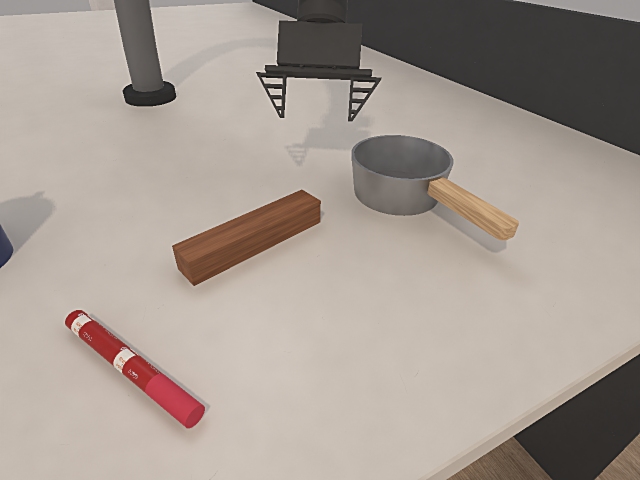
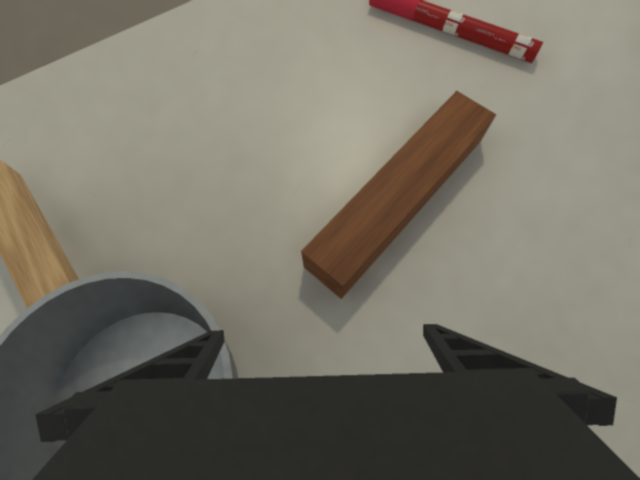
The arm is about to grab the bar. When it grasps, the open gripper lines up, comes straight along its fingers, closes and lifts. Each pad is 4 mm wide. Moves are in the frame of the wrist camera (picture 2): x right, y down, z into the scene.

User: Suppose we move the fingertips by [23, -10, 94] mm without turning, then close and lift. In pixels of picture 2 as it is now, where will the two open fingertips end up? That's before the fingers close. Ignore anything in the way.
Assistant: [303, 279] and [420, 276]

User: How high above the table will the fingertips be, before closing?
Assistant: 11 mm

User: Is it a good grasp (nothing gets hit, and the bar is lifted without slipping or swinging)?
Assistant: No

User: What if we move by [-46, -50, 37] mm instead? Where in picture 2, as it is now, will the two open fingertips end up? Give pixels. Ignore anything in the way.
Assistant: [140, 201] and [297, 196]

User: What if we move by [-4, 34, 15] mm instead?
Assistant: [223, 413] and [402, 408]

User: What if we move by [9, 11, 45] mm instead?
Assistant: [266, 336] and [416, 331]
